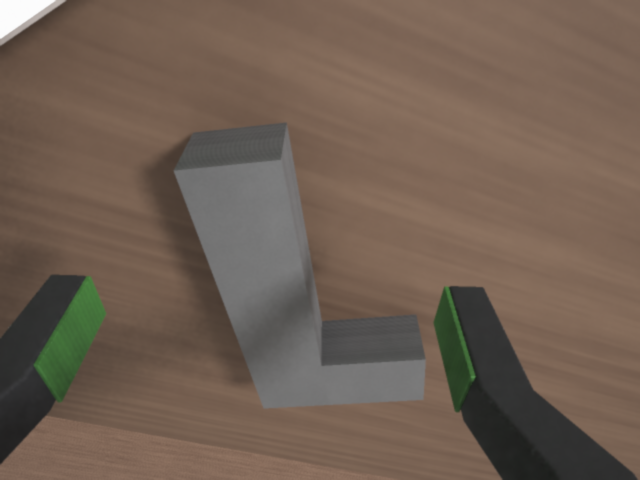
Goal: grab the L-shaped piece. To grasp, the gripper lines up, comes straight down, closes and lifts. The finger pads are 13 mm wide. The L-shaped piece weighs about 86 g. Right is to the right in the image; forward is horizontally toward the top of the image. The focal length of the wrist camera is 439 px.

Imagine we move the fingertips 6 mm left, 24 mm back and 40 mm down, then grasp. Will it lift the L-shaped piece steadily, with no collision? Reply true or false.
true

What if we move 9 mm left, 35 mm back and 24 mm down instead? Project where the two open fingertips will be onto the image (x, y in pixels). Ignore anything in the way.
(134, 315) and (377, 322)

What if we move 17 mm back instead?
(119, 341) and (425, 349)

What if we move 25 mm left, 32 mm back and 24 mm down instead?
(83, 308) and (329, 314)
